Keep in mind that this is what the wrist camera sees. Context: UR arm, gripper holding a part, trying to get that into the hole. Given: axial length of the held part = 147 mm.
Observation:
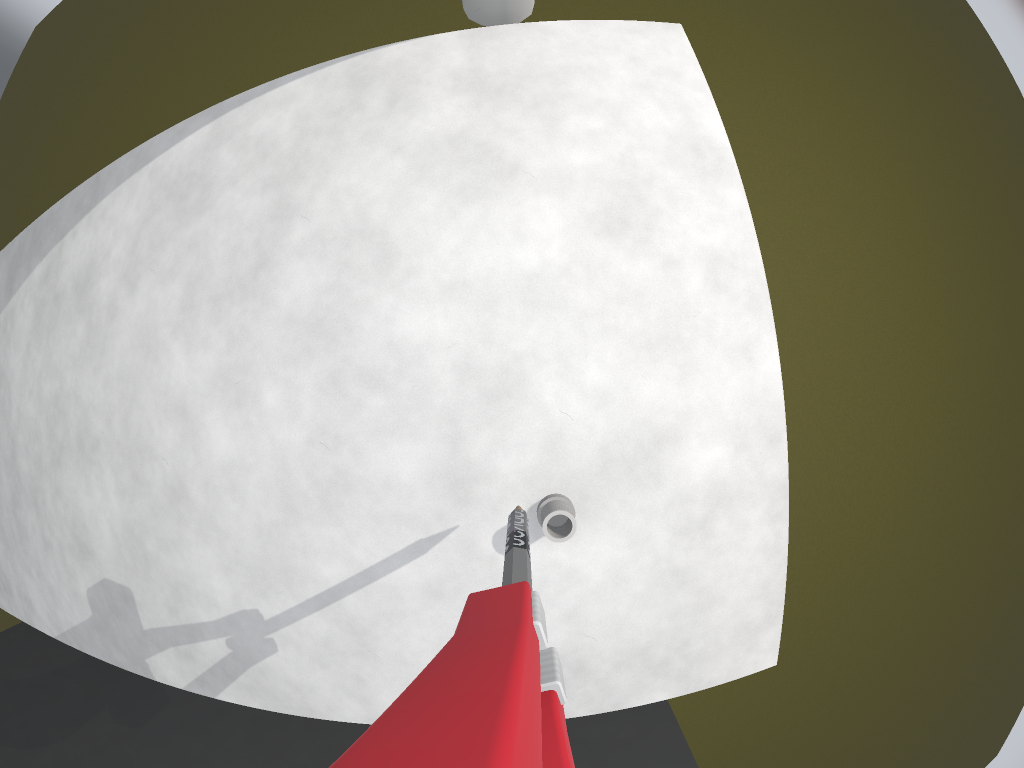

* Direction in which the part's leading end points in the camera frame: [0.02, 0.00, 1.00]
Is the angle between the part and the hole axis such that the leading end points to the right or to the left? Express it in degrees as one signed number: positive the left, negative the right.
0.0
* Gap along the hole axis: 7 mm
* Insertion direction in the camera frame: [0.02, 0.00, 1.00]
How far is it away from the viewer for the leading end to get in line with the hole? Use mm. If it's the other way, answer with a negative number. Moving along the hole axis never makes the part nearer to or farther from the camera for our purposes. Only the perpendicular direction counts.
17
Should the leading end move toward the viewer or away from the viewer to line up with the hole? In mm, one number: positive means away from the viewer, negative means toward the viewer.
17
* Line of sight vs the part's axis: 16.0 degrees
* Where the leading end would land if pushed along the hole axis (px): (518, 502)
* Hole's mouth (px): (559, 526)
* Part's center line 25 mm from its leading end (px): (518, 520)
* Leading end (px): (518, 506)
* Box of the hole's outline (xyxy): [546, 514, 572, 538]
